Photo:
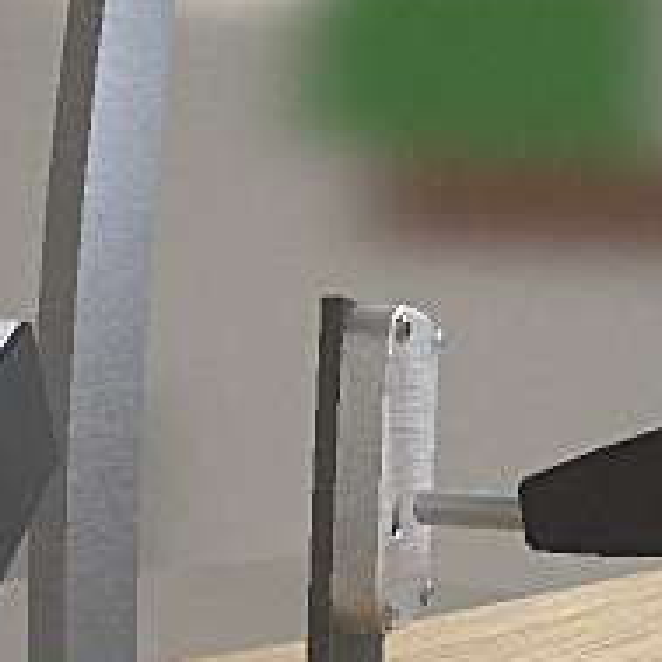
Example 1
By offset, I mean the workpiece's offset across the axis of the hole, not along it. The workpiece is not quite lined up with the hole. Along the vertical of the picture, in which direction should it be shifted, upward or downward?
Downward
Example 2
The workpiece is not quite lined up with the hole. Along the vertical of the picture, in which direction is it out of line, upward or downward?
Upward
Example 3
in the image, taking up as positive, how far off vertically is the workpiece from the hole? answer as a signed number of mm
+3.0 mm
